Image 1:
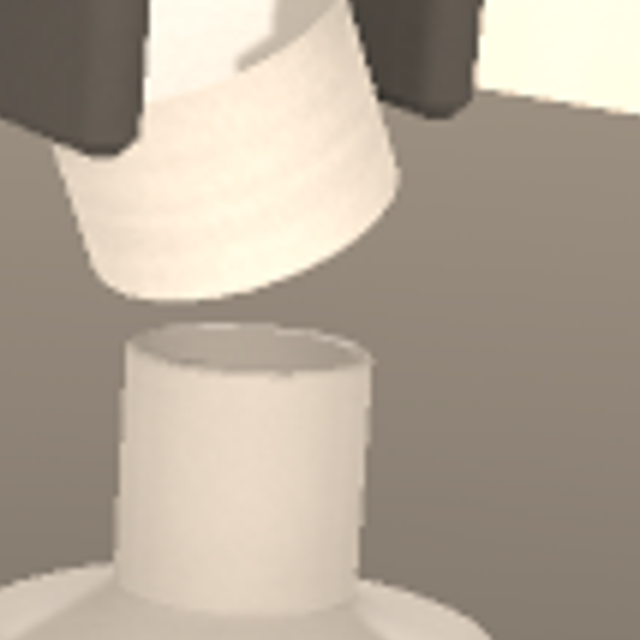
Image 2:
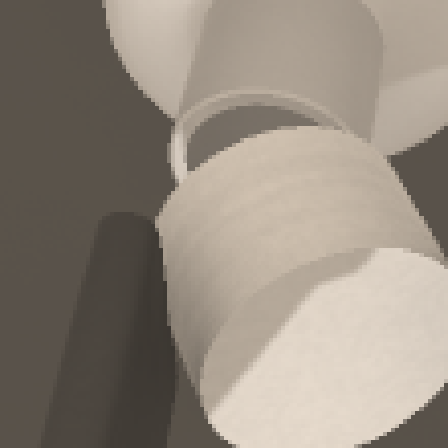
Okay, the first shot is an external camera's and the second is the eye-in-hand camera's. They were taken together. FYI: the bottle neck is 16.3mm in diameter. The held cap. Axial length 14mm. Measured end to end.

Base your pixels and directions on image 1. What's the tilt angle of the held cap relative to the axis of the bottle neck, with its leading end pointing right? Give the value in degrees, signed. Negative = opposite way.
+19.2
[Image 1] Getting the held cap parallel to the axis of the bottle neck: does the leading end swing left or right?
left
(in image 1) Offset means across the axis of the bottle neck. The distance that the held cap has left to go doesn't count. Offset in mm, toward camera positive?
2.4 mm
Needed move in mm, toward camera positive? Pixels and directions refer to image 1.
-2.4 mm
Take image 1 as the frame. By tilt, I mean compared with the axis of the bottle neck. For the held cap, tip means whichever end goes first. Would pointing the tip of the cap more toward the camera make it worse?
No
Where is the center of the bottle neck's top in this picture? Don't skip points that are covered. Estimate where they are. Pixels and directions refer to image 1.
[249, 347]
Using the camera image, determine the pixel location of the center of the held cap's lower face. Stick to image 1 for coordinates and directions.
[245, 219]
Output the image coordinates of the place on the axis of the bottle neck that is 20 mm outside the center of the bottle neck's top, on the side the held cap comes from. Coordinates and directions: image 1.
[269, 42]
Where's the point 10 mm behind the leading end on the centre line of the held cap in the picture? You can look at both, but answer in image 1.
[202, 83]
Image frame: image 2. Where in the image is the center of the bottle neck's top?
[266, 167]
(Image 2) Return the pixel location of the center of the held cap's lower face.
[275, 232]
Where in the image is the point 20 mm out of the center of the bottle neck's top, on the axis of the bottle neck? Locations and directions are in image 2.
[228, 350]
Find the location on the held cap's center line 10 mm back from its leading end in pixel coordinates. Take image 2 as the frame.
[317, 318]
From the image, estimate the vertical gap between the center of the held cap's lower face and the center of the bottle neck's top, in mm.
8.9
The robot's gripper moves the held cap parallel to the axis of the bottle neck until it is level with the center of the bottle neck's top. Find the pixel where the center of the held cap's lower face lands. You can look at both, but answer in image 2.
[290, 155]
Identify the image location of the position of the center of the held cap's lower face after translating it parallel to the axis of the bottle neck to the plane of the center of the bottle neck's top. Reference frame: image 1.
[237, 353]
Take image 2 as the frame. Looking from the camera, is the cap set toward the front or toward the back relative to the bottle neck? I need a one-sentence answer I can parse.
It is set toward the front.
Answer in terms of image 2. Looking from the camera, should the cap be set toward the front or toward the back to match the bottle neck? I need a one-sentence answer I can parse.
It should be set toward the back.
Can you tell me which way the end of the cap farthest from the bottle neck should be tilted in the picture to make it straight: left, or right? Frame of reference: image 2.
Left
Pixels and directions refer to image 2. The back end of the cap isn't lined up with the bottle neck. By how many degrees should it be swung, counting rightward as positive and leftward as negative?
-25.0°
